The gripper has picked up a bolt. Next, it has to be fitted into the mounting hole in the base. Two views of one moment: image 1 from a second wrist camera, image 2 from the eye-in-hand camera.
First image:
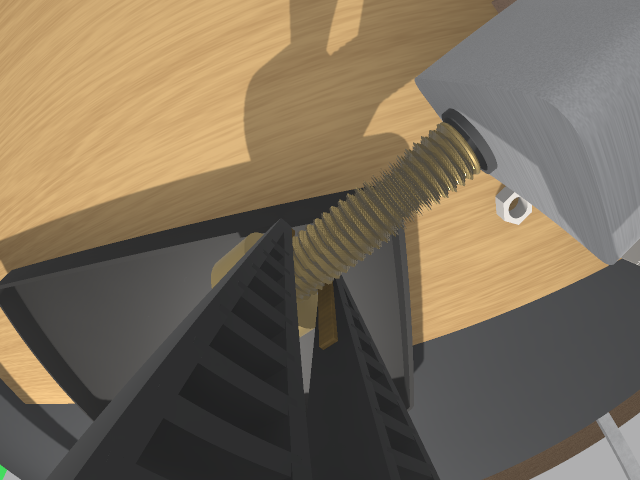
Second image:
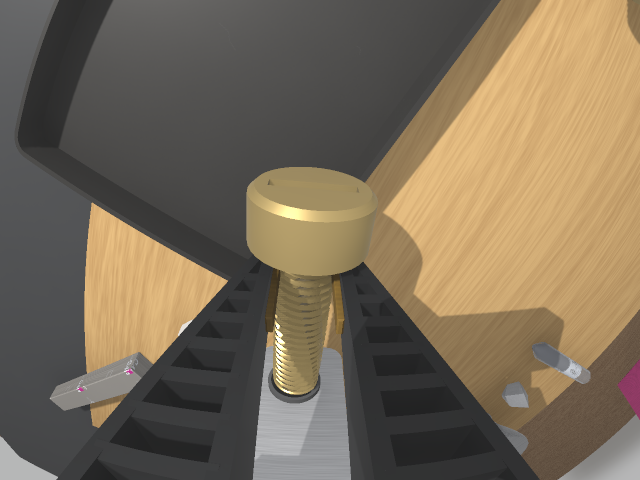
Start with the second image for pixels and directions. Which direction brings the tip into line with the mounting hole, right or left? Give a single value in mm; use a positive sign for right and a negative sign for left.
0
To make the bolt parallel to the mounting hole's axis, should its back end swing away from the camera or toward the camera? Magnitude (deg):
1° away
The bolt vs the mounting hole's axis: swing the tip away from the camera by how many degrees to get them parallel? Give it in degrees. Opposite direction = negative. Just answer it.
-1
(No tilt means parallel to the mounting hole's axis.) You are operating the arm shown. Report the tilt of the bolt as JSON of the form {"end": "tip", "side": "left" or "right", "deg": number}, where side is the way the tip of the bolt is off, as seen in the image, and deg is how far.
{"end": "tip", "side": "left", "deg": 2}
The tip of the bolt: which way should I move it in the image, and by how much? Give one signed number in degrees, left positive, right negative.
-2°
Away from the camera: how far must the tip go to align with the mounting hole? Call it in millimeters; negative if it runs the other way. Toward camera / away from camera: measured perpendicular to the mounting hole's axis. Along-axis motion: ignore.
1
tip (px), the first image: (461, 146)
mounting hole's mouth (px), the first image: (465, 144)
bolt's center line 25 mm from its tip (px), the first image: (397, 195)
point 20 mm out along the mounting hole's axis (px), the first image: (416, 184)
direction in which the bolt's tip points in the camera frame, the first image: [0.77, -0.59, -0.26]
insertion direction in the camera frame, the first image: [0.74, -0.60, -0.29]
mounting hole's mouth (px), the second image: (294, 378)
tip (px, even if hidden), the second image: (295, 377)
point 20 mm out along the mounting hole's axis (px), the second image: (294, 349)
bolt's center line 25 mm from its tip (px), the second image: (298, 339)
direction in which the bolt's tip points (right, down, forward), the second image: [-0.10, 0.87, 0.48]
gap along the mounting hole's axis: 2 mm
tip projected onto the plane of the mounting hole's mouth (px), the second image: (295, 380)
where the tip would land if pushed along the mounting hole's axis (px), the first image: (466, 143)
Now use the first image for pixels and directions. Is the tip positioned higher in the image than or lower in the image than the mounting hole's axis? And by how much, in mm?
0 mm
